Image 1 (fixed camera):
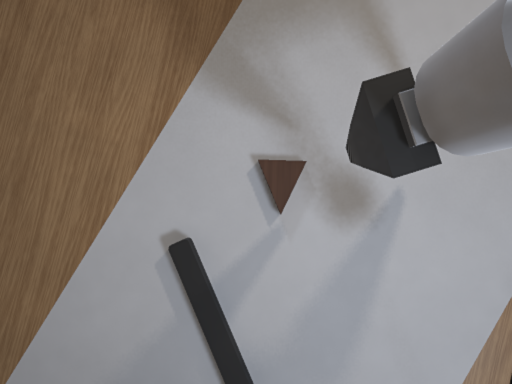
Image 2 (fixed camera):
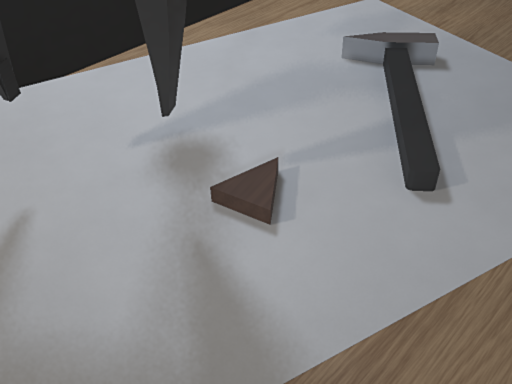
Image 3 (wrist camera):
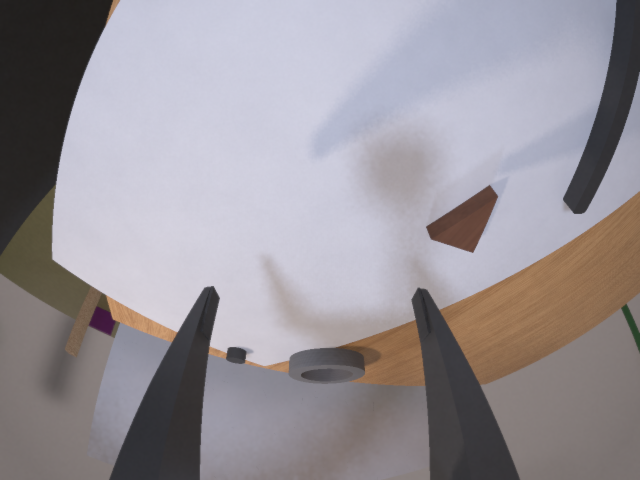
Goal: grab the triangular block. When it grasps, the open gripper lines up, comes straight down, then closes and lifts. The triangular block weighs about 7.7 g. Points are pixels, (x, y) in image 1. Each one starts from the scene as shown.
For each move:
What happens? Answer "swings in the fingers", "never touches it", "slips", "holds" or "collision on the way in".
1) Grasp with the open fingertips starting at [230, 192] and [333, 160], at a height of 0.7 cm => holds
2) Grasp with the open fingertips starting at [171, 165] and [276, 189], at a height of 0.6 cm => collision on the way in
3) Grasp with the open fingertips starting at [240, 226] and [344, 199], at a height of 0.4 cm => holds
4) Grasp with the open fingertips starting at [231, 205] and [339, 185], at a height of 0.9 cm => holds
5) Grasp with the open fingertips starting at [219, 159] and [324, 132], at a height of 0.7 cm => never touches it
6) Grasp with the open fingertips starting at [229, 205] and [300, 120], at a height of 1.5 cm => never touches it
